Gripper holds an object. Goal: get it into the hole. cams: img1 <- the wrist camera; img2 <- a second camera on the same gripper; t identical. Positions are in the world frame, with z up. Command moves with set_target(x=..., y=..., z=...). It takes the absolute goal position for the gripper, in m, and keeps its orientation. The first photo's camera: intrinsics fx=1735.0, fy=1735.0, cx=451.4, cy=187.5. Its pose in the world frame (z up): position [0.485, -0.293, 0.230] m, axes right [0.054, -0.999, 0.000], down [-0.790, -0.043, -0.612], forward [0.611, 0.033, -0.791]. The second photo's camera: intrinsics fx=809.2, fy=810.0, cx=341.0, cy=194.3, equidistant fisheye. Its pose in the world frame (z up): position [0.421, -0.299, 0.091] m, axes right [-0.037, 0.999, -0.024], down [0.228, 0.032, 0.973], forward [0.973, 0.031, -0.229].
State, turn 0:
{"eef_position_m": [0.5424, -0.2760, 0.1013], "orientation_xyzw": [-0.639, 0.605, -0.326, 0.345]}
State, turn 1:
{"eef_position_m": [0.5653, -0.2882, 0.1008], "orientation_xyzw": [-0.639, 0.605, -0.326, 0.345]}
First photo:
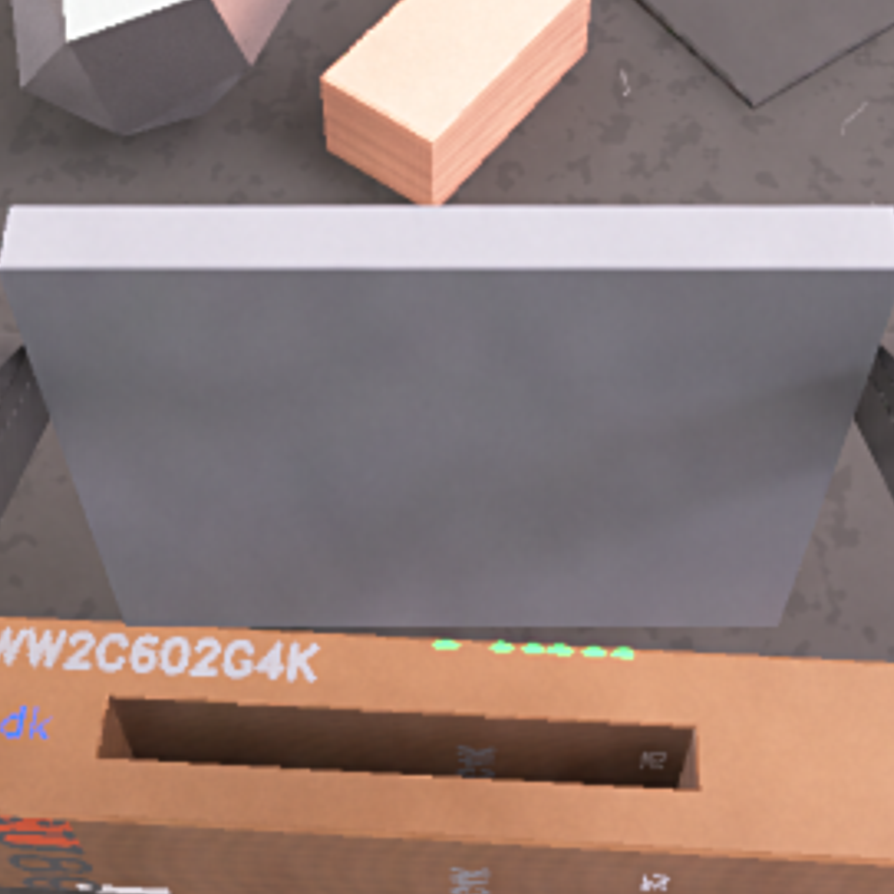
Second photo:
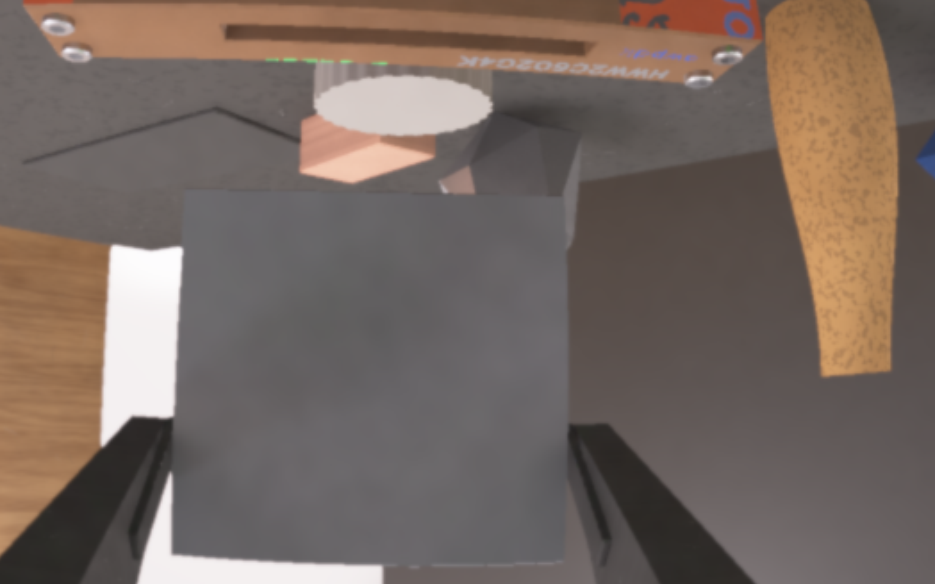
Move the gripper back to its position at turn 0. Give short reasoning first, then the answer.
Now at [0.5653, -0.2882, 0.1008]
Move by [-0.0229, 0.0122, 0.0005]
x: 0.5653 - 0.0229 = 0.5424
y: -0.2882 + 0.0122 = -0.2760
z: 0.1008 + 0.0005 = 0.1013
Answer: set_target(x=0.5424, y=-0.2760, z=0.1013)
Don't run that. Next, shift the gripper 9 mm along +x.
set_target(x=0.5743, y=-0.2882, z=0.1008)
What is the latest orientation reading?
[-0.639, 0.605, -0.326, 0.345]
